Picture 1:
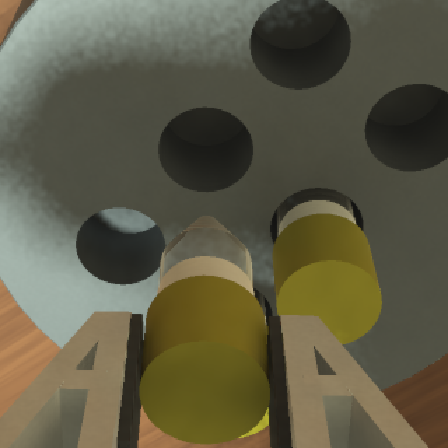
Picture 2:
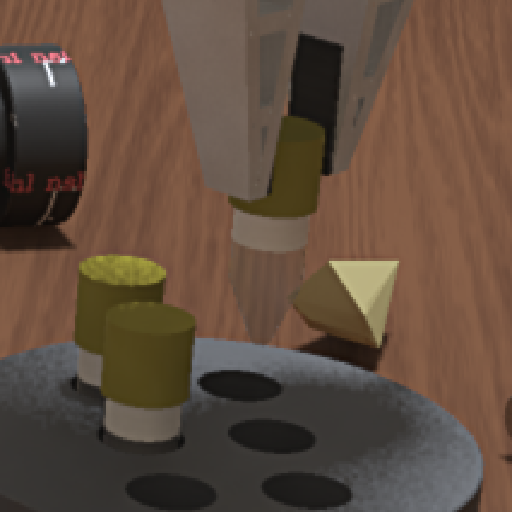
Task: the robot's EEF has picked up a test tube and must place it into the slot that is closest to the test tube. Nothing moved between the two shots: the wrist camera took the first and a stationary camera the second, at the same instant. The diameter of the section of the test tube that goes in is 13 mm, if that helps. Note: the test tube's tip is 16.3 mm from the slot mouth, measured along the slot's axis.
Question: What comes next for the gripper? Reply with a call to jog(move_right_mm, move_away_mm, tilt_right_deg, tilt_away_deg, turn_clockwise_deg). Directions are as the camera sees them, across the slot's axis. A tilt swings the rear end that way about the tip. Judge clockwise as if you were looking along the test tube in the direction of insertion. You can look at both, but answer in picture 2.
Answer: jog(3.6, -2.3, 0, 0, 0)
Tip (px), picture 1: (206, 224)
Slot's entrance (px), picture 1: (205, 150)
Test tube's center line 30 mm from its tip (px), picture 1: (205, 346)
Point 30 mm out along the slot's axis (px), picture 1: (204, 248)
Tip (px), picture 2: (260, 342)
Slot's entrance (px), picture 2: (272, 436)
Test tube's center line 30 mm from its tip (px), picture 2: (275, 179)
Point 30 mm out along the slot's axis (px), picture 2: (287, 274)
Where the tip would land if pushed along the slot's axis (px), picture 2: (252, 429)
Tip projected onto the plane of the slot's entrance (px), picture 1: (207, 173)
